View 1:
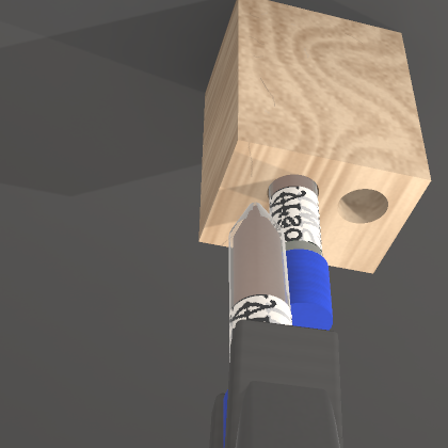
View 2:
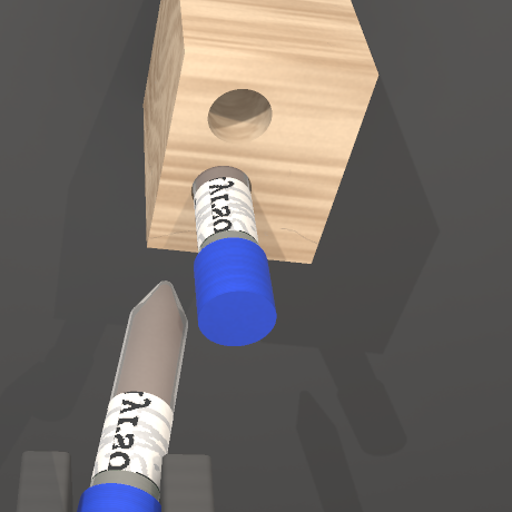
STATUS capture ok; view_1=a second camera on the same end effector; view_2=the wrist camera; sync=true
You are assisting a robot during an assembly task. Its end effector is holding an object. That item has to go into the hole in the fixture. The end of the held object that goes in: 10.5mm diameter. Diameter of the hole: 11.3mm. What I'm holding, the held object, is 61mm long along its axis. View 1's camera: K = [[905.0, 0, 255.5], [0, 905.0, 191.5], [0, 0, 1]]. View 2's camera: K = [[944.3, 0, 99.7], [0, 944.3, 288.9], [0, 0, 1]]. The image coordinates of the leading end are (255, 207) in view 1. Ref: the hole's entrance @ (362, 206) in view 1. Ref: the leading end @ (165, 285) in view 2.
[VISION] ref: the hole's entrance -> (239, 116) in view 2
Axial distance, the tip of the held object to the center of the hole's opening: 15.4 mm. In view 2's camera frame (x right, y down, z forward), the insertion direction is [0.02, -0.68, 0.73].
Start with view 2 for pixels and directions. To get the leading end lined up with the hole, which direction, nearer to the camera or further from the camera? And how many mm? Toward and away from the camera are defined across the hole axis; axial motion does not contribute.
24 mm nearer
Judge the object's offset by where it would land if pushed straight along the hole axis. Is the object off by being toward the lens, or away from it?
Away from the lens, 24 mm.
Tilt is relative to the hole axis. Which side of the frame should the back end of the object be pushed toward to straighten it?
Right
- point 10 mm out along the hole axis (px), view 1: (367, 241)
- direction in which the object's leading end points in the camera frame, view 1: [-0.03, -0.60, 0.80]
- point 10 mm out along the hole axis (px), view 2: (245, 149)
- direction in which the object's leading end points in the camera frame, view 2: [0.18, -0.68, 0.71]
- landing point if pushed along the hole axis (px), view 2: (163, 232)
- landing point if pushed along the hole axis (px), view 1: (254, 152)
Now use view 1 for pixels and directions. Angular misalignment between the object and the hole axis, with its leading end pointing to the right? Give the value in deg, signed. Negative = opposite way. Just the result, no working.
-2.0
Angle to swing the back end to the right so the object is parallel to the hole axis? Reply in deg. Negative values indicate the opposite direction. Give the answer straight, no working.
-2.0
